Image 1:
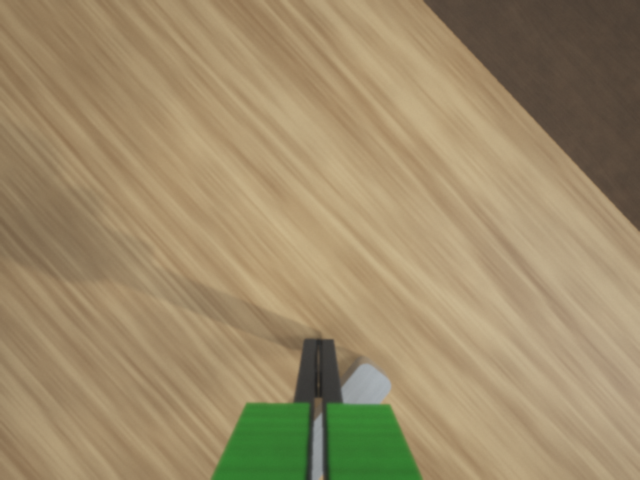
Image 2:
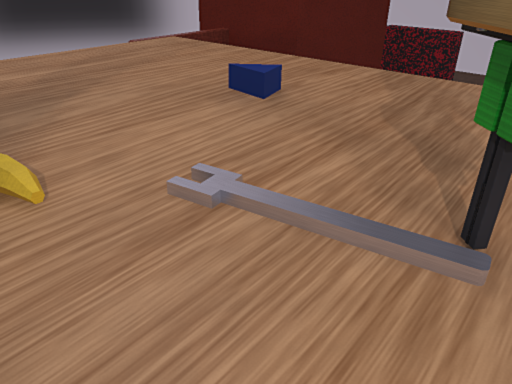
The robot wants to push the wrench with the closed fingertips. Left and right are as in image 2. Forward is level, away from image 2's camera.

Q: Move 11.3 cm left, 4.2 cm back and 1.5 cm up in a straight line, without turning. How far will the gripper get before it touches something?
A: About 1.3 cm
